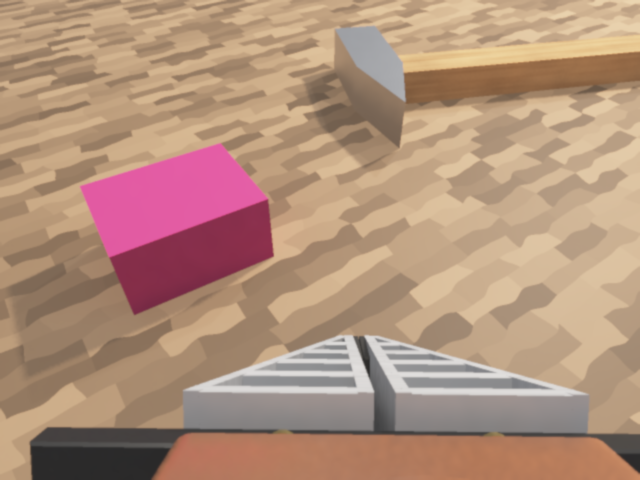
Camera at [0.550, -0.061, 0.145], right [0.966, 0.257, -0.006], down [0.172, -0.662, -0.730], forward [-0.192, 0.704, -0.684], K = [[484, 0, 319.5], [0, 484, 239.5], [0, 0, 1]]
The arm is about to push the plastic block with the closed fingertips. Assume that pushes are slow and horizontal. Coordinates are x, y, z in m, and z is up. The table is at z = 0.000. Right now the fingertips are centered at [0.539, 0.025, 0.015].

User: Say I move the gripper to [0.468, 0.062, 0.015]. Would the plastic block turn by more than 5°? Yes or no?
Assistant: No

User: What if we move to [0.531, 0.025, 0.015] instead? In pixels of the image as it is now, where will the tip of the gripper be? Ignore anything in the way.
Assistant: [334, 349]

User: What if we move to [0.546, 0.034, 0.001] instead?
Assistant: [382, 361]

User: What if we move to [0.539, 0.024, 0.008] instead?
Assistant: [356, 368]

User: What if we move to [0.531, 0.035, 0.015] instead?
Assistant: [340, 326]
